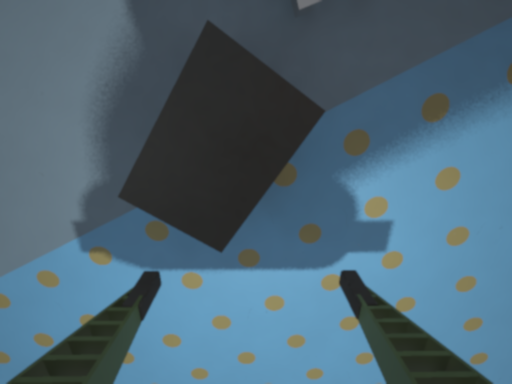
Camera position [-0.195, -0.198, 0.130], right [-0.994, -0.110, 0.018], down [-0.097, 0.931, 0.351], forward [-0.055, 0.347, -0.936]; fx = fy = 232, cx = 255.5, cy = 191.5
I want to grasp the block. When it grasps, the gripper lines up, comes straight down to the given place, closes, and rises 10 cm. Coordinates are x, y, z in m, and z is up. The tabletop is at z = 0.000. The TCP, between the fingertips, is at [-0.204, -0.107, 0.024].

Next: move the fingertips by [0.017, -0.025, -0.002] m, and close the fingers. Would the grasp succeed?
No
